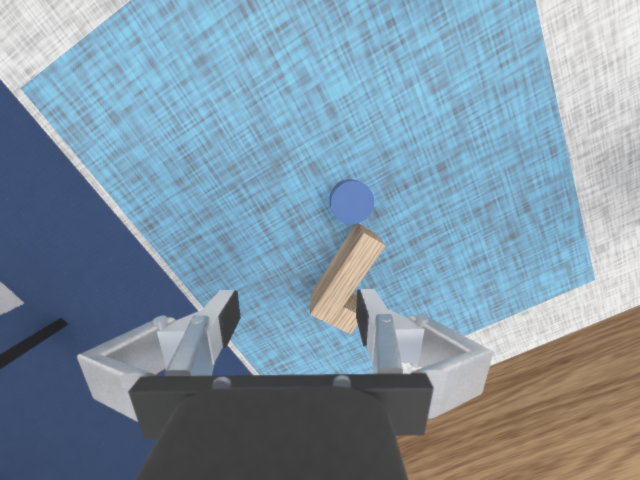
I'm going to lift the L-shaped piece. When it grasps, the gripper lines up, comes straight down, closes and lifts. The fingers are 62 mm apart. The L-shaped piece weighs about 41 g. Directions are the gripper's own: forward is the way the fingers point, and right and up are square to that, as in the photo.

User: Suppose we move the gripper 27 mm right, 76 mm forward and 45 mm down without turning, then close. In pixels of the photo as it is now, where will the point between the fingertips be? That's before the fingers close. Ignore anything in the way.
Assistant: [335, 299]

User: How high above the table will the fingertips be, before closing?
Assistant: 16 mm

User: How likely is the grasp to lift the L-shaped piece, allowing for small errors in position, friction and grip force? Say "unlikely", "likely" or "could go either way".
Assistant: likely

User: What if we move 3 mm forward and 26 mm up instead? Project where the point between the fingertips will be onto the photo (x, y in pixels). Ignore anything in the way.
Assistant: [297, 256]

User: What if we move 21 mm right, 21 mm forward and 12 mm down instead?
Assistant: [334, 300]
